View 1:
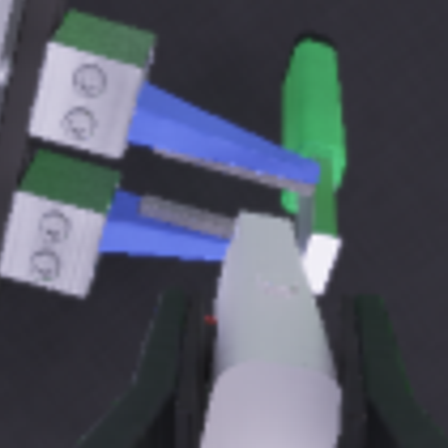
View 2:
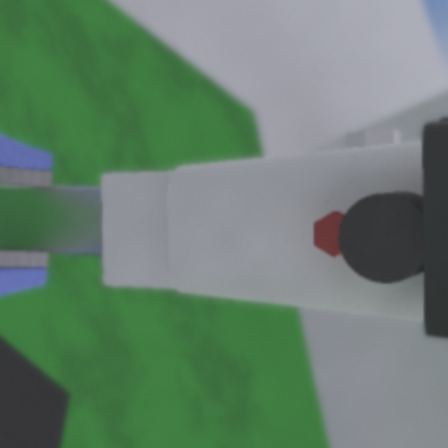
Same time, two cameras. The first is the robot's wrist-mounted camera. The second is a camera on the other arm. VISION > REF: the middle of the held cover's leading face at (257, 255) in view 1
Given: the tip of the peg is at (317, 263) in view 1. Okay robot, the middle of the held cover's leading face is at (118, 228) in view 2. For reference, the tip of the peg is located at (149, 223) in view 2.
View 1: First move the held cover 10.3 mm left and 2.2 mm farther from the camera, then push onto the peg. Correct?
Not yet. That move goes the wrong way. Tilt the held cover's rear end 3° left, pivoting on its leading end. Turn it 5° clockwise, as seen from its rear end. Shift the held cover 10.3 mm right and 2.2 mm farther from the camera. Then guide it straight on.
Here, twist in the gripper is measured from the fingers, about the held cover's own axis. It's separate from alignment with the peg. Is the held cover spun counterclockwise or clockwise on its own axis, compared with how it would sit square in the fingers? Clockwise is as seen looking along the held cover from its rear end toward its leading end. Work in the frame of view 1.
clockwise
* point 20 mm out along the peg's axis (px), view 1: (319, 316)
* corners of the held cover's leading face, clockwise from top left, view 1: (238, 210), (293, 219), (275, 298), (222, 289)
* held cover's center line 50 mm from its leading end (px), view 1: (266, 398)
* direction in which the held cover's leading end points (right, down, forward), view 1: [-0.01, -0.41, 0.91]
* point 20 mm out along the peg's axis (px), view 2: (278, 229)
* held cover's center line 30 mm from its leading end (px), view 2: (336, 229)
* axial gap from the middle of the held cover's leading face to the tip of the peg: 1.4 mm
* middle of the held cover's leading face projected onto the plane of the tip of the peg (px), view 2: (110, 227)
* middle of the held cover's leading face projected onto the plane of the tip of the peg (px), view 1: (257, 251)
